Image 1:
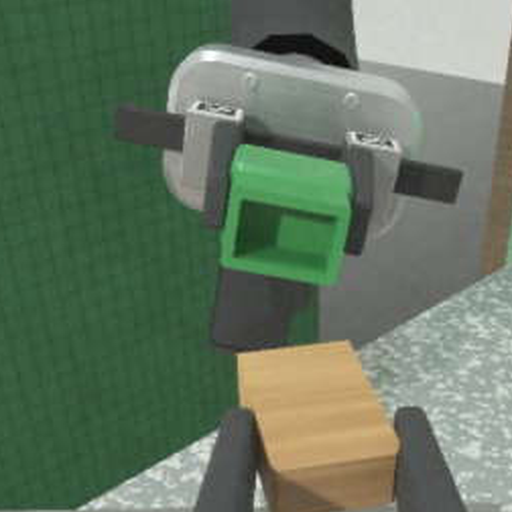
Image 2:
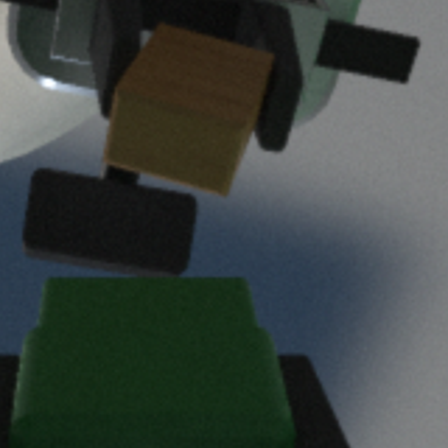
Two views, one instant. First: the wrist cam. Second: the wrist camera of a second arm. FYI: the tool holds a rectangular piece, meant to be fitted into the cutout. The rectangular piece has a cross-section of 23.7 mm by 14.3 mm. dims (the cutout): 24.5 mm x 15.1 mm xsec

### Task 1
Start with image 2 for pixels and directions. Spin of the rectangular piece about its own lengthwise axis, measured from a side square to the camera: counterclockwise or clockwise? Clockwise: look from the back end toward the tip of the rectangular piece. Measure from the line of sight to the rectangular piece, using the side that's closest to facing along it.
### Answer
clockwise
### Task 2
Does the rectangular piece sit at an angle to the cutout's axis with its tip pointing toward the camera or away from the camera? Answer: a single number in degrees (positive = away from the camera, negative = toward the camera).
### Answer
4
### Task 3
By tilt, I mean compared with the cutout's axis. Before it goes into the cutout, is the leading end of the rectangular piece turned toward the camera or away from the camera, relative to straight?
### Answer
away
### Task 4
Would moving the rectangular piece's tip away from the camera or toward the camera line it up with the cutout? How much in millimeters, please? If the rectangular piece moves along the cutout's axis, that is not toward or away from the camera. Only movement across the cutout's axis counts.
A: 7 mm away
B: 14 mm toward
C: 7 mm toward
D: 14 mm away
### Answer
D
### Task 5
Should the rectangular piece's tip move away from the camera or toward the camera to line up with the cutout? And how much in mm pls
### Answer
away, 14 mm
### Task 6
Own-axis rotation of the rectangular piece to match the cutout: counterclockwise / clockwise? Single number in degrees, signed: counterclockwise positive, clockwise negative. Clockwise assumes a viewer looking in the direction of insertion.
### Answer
-11
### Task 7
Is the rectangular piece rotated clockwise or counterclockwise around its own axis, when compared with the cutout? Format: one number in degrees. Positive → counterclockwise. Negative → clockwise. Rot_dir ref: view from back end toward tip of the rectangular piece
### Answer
11
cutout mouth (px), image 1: (284, 237)
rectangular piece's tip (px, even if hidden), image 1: (292, 372)
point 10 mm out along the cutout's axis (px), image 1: (284, 250)
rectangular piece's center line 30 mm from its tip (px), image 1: (326, 461)
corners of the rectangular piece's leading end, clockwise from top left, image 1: (241, 354), (341, 342), (339, 389), (244, 401)
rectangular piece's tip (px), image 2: (170, 146)
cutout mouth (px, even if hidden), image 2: (145, 339)
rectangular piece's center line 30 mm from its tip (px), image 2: (202, 85)
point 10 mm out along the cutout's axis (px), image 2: (144, 309)
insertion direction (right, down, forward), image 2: [0.00, 0.55, -0.84]
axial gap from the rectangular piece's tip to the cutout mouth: 44 mm
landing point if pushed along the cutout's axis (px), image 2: (182, 249)
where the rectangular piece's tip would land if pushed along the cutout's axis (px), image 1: (294, 295)
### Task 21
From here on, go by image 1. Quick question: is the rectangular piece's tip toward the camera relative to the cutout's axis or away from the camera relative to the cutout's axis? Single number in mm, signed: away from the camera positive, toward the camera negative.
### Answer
15
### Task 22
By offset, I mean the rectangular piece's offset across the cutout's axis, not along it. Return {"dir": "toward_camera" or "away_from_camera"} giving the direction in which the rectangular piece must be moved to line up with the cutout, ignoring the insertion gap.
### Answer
{"dir": "toward_camera"}
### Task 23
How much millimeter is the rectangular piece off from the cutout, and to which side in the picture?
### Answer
3 mm to the right
